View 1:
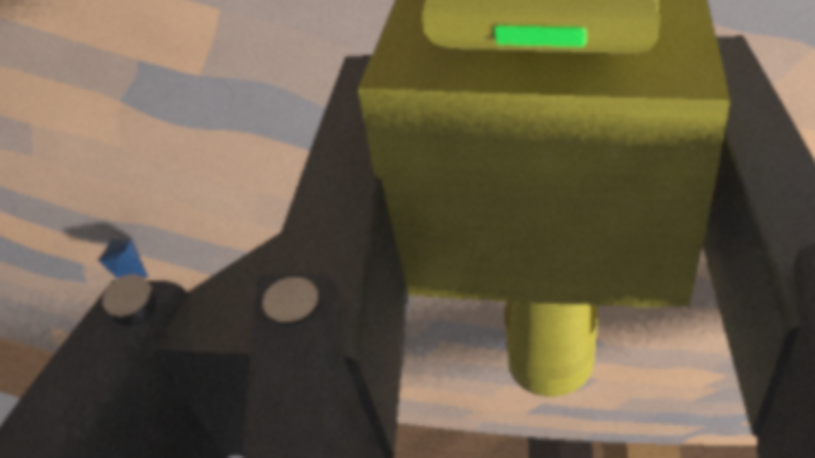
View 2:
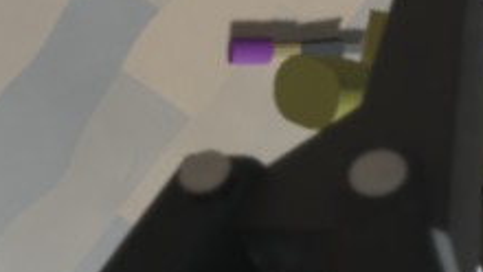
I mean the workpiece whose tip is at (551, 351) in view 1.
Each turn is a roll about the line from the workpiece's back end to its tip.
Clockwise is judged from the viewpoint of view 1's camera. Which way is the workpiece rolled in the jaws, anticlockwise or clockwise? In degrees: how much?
Clockwise, 6.3°
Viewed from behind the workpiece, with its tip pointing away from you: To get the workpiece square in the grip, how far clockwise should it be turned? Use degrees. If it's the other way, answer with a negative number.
-6.3
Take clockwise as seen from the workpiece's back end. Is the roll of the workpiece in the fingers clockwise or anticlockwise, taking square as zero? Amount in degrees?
Clockwise, 6.3°
